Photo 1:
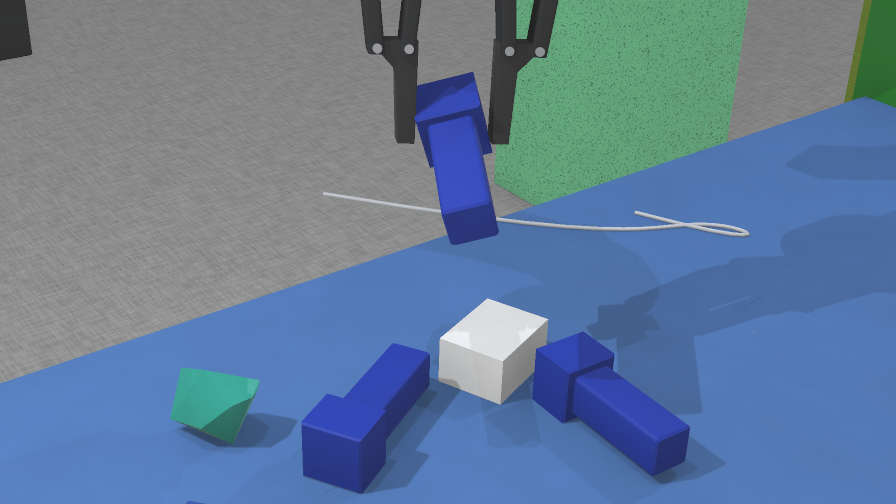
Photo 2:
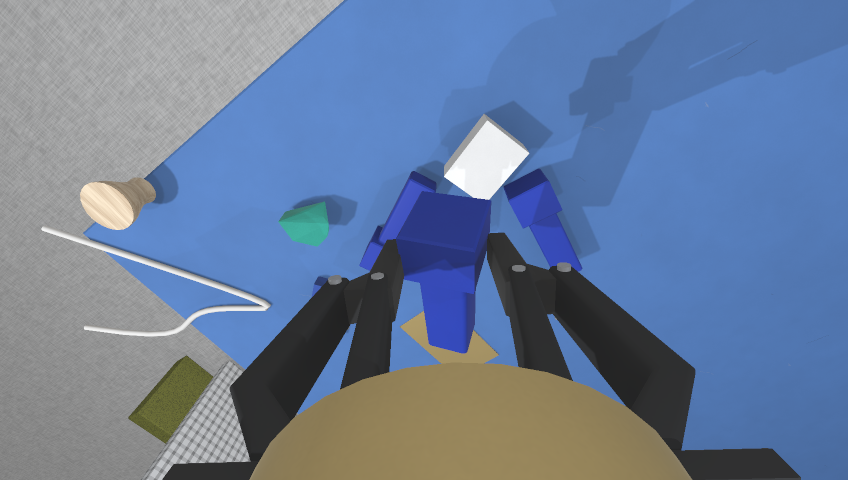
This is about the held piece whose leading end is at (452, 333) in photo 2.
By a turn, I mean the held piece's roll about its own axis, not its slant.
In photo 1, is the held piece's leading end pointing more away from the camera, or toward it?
toward

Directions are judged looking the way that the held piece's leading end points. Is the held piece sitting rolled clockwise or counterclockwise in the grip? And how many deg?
clockwise, 19°
